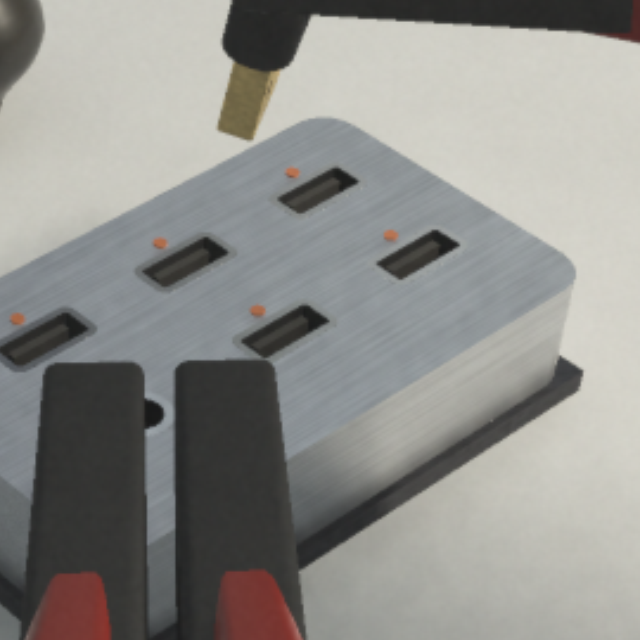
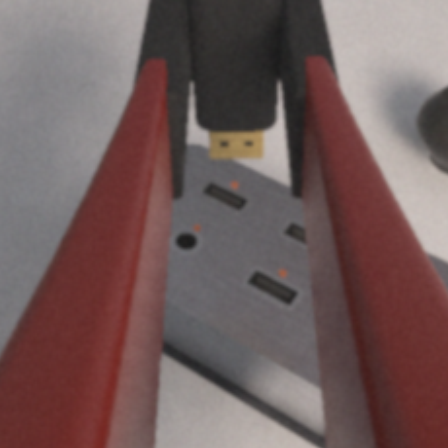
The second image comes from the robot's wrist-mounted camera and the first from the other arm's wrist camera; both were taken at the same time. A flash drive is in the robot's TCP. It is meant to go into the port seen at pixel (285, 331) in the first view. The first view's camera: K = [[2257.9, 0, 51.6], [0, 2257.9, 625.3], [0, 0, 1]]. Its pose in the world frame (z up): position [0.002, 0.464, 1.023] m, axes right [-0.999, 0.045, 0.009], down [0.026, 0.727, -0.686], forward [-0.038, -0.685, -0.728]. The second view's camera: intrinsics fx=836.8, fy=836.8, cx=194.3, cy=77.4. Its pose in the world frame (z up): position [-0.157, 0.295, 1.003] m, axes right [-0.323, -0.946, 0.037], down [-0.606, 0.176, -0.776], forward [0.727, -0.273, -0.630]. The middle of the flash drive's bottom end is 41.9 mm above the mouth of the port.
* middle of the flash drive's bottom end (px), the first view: (246, 106)
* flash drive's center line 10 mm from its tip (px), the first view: (264, 39)
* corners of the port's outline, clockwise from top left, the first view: (238, 341), (304, 303), (331, 321), (265, 359)
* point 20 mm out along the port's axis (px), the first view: (298, 209)
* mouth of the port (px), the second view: (272, 287)
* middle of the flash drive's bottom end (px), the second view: (236, 151)
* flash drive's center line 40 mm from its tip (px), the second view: (234, 25)
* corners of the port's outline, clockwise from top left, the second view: (256, 269), (299, 292), (289, 306), (246, 282)
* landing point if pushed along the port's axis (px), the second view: (225, 268)
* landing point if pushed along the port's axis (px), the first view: (223, 377)
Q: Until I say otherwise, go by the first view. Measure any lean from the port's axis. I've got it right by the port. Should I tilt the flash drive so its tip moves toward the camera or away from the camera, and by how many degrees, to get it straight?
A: Tip toward the camera, 6.1°
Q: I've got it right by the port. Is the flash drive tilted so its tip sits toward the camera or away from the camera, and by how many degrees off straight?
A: Tip away from the camera, 6.1°
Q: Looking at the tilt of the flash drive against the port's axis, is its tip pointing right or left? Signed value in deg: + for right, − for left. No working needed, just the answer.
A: -8.1
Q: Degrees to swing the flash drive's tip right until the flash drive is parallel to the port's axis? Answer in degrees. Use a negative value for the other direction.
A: 8.1
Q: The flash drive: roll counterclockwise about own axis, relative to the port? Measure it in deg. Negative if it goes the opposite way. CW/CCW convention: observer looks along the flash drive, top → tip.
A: 31.7
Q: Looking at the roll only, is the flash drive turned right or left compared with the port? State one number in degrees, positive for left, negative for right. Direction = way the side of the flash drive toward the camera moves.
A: -31.7
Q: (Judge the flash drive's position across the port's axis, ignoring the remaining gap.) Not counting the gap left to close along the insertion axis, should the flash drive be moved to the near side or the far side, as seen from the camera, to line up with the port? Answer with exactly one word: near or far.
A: far
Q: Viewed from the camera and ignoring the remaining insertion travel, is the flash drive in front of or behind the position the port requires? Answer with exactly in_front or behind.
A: in_front
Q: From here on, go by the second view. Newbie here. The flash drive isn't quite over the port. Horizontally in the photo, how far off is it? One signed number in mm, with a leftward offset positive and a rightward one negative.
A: +12.5 mm
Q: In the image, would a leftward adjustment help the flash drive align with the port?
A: No
